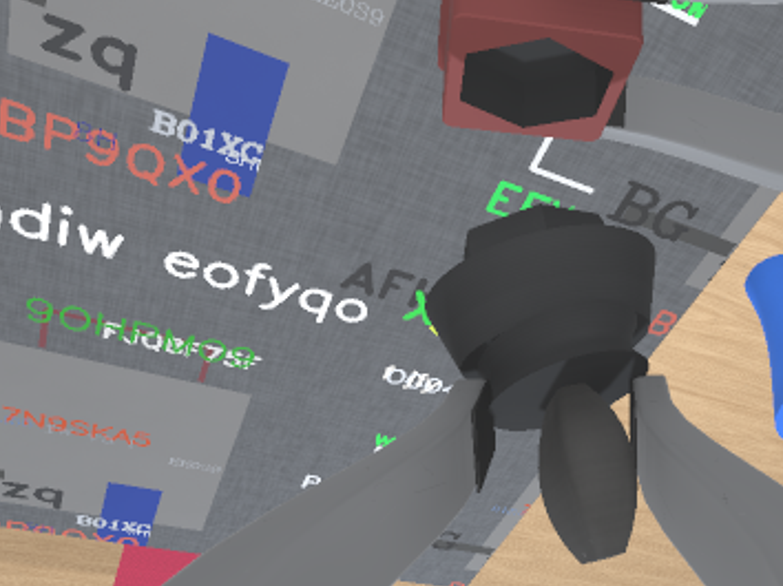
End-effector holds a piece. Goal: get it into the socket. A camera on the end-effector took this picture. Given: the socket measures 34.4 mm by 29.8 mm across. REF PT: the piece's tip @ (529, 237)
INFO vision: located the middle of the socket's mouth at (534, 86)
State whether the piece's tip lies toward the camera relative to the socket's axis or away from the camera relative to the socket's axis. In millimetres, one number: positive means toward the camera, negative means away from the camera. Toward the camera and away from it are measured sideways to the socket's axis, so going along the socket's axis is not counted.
-5.3
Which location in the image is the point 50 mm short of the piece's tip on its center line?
(583, 474)
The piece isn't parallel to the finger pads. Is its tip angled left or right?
left
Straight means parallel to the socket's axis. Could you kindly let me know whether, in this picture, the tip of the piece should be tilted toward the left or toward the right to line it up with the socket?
The tip should be tilted toward the right.
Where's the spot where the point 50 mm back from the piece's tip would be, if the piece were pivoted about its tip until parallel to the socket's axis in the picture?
(525, 481)
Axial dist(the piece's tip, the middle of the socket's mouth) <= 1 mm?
no
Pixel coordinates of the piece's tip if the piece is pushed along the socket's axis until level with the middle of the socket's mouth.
(531, 100)
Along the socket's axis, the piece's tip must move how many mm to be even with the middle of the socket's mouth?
31.2 mm
